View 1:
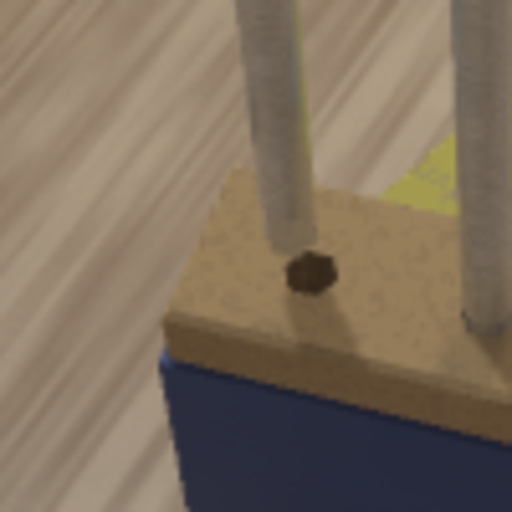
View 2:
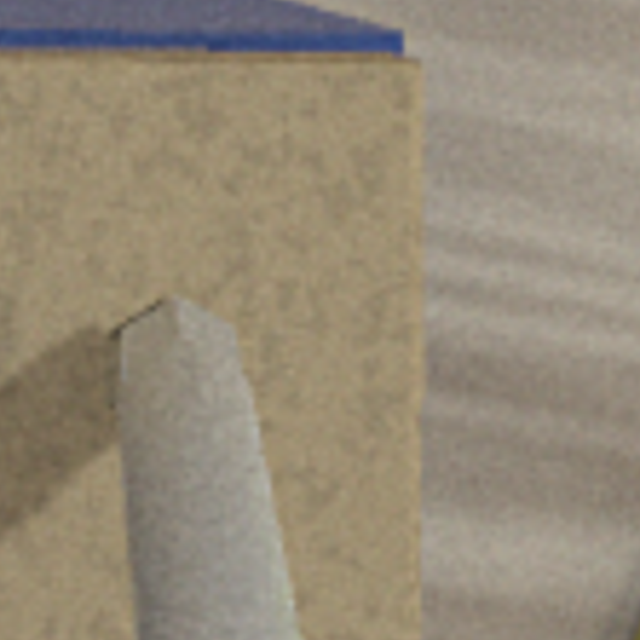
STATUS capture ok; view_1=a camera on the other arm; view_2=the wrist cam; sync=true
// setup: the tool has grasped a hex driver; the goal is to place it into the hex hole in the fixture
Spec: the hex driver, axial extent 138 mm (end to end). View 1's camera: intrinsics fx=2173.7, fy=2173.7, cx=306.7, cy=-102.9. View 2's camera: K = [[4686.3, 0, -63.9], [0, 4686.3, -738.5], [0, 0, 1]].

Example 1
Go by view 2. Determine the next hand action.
Swing the hex driver's back end 11 degrees right and 5 degrees up in the image, pivoting on its leading end. Twist it 3 degrees clockwise, as seen from its back end. Shift the hex driver 1.1 mm right and 1.6 mm down in the image. Then guide it straight in.
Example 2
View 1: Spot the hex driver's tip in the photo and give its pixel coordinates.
(291, 236)
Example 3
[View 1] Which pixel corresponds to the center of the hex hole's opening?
(311, 273)
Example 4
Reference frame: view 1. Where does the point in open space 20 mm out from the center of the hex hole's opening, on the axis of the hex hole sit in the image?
(299, 162)
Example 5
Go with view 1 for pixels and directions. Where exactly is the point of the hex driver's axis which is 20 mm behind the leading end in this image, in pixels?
(282, 152)
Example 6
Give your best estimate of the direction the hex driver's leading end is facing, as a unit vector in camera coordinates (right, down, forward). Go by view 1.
[0.04, 0.58, 0.81]
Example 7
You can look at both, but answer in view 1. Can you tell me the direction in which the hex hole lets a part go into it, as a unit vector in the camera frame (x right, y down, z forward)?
[0.07, 0.73, 0.68]
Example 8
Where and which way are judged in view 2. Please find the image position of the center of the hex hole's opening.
(164, 368)
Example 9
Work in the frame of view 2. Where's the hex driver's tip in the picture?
(177, 358)
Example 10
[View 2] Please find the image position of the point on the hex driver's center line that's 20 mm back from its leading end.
(192, 464)
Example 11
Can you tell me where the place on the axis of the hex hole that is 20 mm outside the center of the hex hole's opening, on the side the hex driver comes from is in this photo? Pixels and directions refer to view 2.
(259, 431)
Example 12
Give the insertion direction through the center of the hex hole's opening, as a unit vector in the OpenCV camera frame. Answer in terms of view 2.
[-0.17, 0.09, 0.98]
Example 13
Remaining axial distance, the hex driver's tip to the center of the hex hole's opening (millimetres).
7.6 mm
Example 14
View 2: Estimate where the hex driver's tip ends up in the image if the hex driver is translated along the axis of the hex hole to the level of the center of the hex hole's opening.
(144, 336)
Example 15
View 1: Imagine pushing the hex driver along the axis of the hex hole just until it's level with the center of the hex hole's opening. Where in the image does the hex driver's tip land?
(295, 277)
